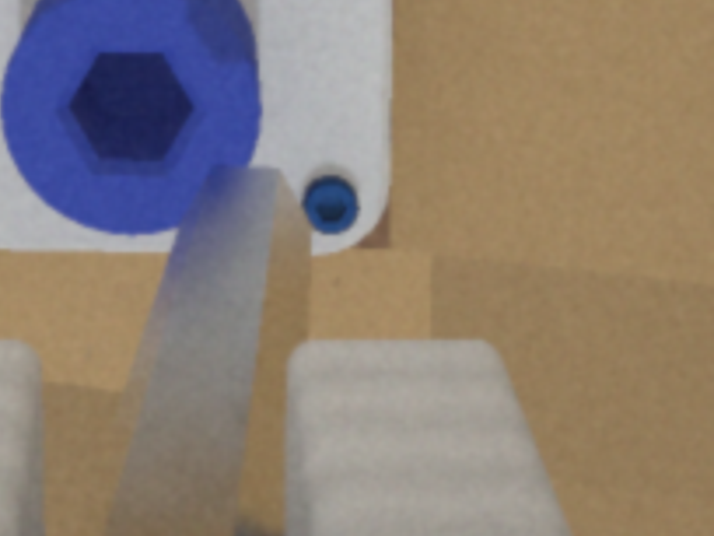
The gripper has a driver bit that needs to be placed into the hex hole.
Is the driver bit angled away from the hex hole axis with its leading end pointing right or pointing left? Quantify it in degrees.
5 deg right
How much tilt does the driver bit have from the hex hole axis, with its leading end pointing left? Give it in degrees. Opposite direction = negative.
-5
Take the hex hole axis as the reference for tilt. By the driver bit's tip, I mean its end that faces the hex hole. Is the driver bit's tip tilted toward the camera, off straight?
No.
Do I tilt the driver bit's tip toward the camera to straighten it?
Yes.
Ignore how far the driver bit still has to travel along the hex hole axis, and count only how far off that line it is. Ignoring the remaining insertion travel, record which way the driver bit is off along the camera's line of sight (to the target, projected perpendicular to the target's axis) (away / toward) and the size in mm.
Away, 3.1 mm
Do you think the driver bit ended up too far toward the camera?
No
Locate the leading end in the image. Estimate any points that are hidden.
[246, 221]
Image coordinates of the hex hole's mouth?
[130, 110]
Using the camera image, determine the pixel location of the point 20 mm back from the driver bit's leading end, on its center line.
[227, 323]
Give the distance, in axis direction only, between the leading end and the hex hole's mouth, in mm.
12.6
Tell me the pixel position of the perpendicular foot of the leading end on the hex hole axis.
[119, 170]
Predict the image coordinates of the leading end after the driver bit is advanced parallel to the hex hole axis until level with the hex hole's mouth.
[244, 156]
